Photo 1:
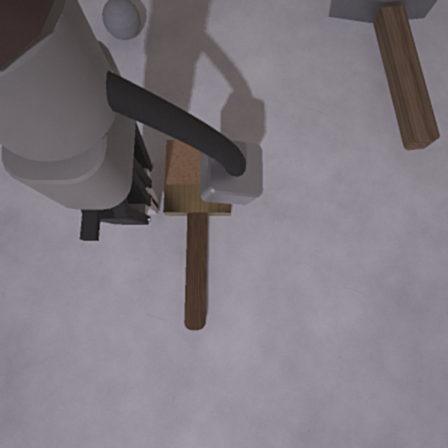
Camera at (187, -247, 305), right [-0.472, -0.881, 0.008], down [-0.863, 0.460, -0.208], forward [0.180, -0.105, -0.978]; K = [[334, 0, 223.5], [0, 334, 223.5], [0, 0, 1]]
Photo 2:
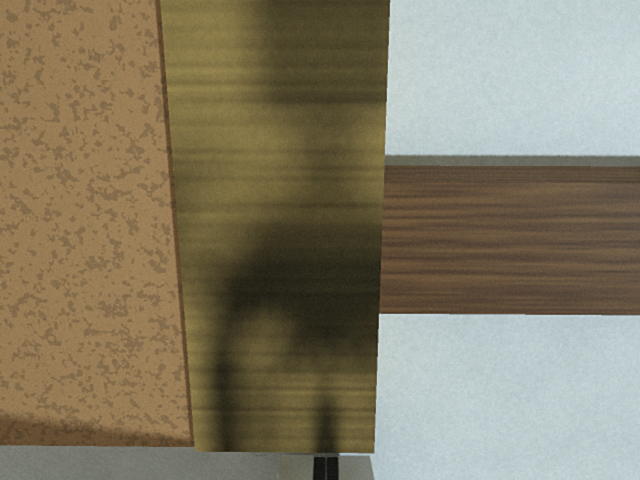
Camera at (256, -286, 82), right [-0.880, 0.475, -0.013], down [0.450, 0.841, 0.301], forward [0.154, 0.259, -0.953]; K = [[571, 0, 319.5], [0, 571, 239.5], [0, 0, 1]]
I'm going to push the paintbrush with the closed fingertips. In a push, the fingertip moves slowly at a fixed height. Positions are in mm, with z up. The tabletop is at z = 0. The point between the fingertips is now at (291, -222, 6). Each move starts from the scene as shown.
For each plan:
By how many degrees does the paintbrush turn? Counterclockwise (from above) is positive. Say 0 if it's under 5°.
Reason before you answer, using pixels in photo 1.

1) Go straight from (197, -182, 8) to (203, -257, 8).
Center of mass: (197, 208)
Path: (149, 320) to (222, 273)
Looking along the push, its line passes 63 mm right of the center of mass.
Pushing on the right turns it counterclockwise.
Answer: 27

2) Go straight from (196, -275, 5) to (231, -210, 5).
Center of mass: (197, 208)
Path: (244, 270) to (161, 270)
Looking along the push, its line passes 57 mm left of the center of mass.
Pushing on the left turns it clockwise.
Answer: -32

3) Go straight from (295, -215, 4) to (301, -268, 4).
Center of mass: (197, 208)
Path: (136, 206) to (185, 176)
Looking along the push, its line passes 33 mm left of the center of mass.
Pushing on the left turns it clockwise.
Answer: -18

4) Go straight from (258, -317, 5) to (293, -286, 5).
Center of mass: (197, 208)
Path: (251, 191) to (205, 174)
Looking along the push, its line passes 34 mm right of the center of mass.
Pushing on the right turns it counterclockwise.
Answer: 21

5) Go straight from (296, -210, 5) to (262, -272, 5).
Center of mass: (197, 208)
Path: (131, 208) to (206, 208)
The line of the push goes through the center of mass.
That leaves almost no lever to turn it.
Answer: 0

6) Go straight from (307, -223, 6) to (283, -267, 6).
Center of mass: (197, 208)
Path: (138, 191) to (191, 191)
Looking along the push, its line passes 16 mm left of the center of mass.
Pushing on the left turns it clockwise.
Answer: -16

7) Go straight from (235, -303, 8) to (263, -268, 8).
Center of mass: (197, 208)
Path: (251, 218) to (203, 208)
The line of the push goes through the center of mass.
That leaves almost no lever to turn it.
Answer: 0

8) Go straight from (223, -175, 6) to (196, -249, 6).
Center of mass: (197, 208)
Path: (130, 297) to (219, 284)
Looking along the push, its line passes 72 mm right of the center of mass.
Pushing on the right turns it counterclockwise.
Answer: 23
